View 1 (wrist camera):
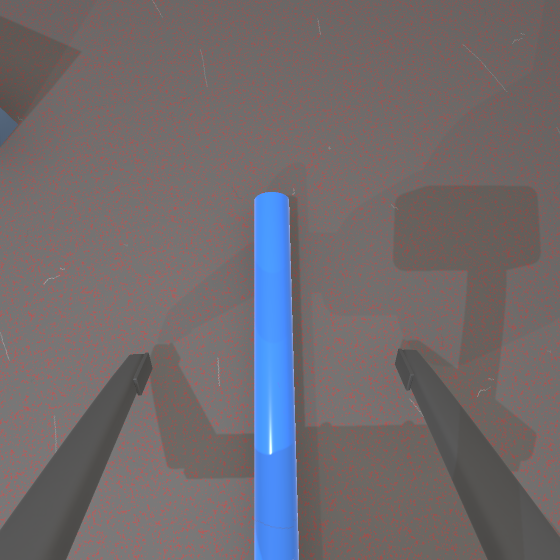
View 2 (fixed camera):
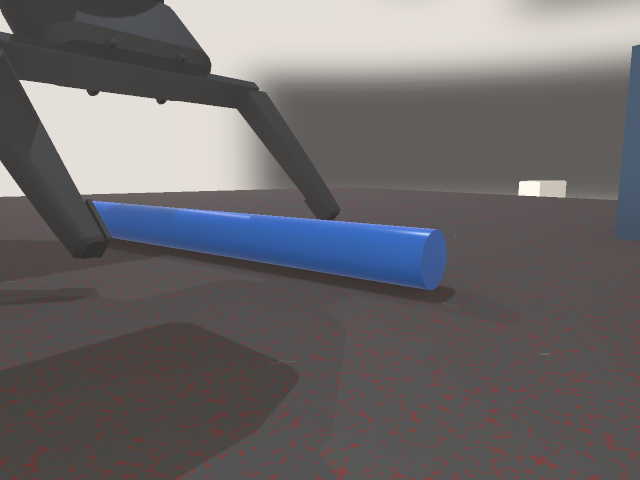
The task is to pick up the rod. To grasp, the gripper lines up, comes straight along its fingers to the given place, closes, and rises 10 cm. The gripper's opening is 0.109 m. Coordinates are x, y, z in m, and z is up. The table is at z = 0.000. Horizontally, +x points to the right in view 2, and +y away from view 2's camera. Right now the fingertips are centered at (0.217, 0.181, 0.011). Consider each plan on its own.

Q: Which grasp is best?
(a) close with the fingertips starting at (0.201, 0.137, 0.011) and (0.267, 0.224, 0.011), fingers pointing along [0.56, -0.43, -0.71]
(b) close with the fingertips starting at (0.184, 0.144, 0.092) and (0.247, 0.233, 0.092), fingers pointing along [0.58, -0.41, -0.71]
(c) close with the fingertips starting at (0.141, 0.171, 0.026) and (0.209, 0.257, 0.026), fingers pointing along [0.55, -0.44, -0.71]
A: (a)

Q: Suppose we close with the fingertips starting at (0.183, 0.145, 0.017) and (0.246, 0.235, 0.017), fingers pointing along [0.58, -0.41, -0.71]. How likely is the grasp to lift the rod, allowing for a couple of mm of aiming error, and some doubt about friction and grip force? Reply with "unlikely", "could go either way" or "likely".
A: could go either way

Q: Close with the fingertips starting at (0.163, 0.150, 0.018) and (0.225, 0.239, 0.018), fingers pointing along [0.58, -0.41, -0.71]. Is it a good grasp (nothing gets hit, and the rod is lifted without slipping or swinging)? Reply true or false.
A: false
